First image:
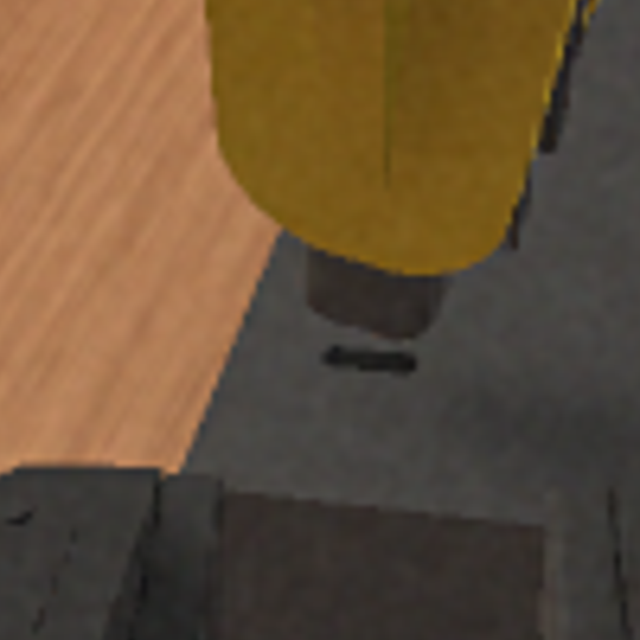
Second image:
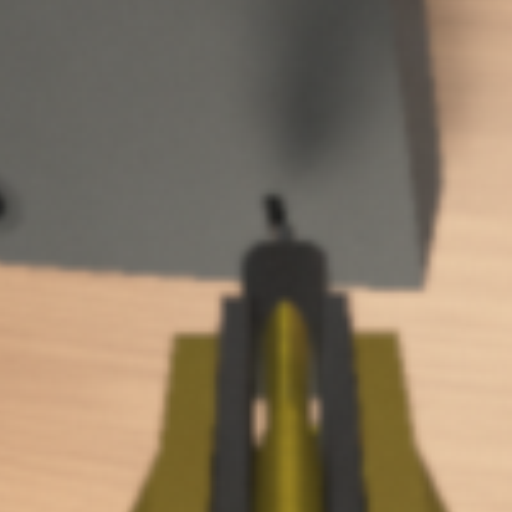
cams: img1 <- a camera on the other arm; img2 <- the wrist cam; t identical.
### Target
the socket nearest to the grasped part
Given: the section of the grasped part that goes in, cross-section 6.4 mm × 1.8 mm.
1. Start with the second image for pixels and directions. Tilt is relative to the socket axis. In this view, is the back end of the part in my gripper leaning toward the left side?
No

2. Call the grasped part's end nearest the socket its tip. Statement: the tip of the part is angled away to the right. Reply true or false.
false

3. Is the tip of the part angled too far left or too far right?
Too far left

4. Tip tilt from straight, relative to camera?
15° away from the camera.

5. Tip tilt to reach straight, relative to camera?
15° toward the camera.

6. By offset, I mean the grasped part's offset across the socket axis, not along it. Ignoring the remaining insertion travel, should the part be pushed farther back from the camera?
Yes.

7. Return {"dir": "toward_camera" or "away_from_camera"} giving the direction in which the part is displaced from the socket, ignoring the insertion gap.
{"dir": "toward_camera"}

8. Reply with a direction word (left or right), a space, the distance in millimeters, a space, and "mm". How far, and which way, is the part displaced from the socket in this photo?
right 1.5 mm
